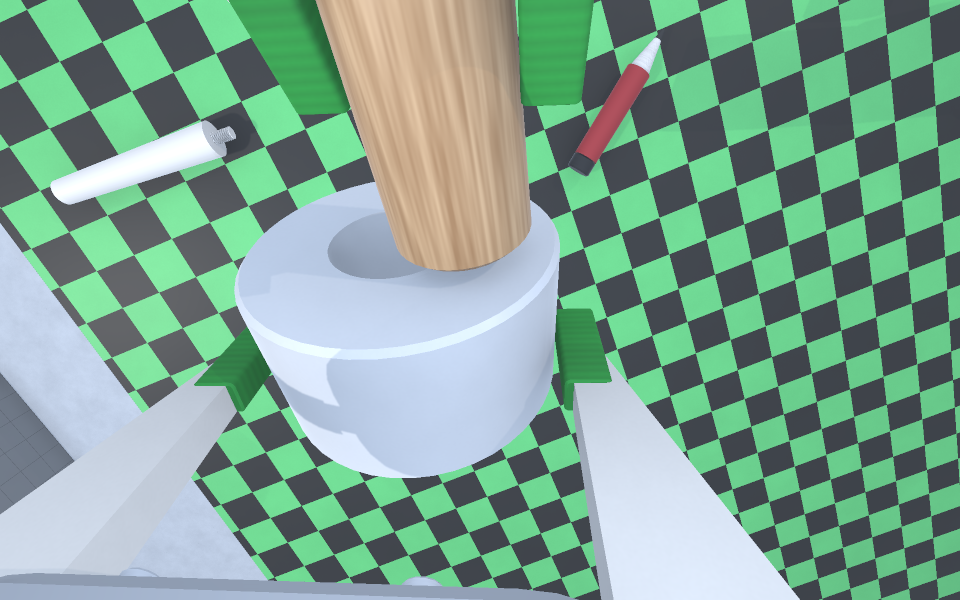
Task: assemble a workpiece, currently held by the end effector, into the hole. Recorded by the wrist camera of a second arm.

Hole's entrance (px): (394, 239)
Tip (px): (464, 234)
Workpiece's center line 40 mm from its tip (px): (423, 28)
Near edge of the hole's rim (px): (396, 277)
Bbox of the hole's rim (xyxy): [328, 208, 459, 278]
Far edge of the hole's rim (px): (393, 209)
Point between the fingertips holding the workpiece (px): (435, 92)
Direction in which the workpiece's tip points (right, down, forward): [0.14, 0.73, 0.67]
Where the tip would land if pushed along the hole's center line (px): (465, 250)
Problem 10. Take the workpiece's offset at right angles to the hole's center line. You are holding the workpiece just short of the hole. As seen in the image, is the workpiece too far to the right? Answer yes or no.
Yes
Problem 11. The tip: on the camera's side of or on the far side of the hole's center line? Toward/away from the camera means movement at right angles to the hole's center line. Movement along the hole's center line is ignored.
Camera's side
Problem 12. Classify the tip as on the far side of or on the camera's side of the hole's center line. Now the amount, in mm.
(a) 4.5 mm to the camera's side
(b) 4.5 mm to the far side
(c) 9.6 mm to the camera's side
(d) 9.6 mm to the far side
c
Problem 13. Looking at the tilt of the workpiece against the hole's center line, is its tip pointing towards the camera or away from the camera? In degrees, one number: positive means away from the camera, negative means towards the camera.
3
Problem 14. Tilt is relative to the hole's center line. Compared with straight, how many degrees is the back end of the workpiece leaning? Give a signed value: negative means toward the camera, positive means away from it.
-3°
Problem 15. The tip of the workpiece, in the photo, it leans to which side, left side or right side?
right
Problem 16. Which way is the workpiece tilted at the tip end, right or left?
Right
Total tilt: 6°
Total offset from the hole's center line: 18.6 mm
